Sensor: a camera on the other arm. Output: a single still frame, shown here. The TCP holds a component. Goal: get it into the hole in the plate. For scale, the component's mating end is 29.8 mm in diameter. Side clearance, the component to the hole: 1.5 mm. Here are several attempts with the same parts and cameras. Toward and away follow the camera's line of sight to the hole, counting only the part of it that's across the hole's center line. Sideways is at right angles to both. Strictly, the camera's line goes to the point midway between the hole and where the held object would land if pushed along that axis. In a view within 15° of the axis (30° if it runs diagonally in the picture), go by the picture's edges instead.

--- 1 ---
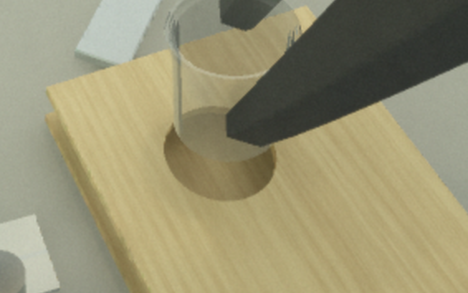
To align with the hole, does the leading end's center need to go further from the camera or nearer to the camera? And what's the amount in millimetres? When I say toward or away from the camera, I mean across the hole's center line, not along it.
2.3 mm nearer
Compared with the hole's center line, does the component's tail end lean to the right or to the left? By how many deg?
8 degrees left
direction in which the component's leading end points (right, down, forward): [0.07, 0.69, 0.72]

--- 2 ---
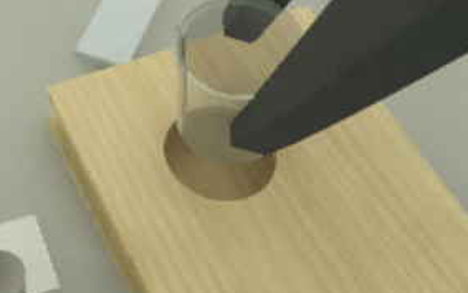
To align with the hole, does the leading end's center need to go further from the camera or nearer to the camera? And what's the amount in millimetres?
6.0 mm nearer
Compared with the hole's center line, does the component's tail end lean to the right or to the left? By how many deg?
4 degrees left
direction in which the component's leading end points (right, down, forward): [0.05, 0.60, 0.80]

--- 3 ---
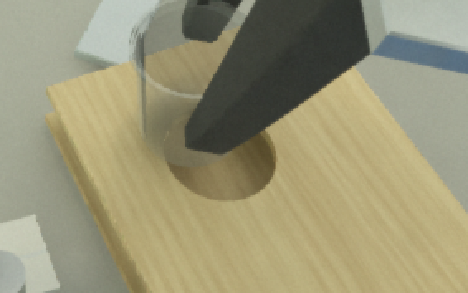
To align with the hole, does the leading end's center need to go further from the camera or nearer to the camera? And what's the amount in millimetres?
4.0 mm nearer
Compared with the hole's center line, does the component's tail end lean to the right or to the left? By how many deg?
5 degrees left
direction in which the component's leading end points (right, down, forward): [0.06, 0.63, 0.78]

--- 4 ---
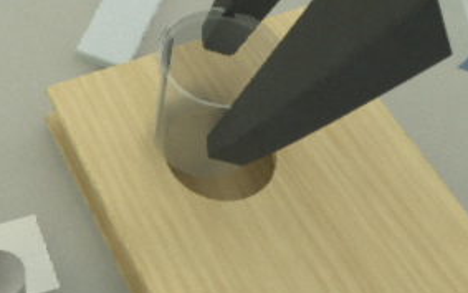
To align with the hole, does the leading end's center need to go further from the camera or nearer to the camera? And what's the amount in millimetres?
3.9 mm nearer
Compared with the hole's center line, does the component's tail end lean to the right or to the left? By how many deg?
0 degrees
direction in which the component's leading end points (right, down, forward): [-0.04, 0.64, 0.77]

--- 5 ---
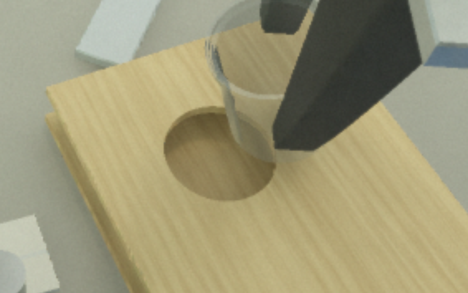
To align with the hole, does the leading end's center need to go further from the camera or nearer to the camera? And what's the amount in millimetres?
10.4 mm nearer
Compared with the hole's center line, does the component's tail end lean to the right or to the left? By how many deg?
14 degrees left
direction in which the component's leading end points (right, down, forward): [0.24, 0.58, 0.78]

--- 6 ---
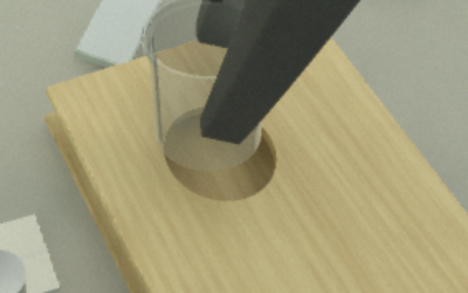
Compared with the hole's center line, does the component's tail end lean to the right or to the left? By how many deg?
10 degrees left
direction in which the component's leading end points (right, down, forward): [0.09, 0.76, 0.65]
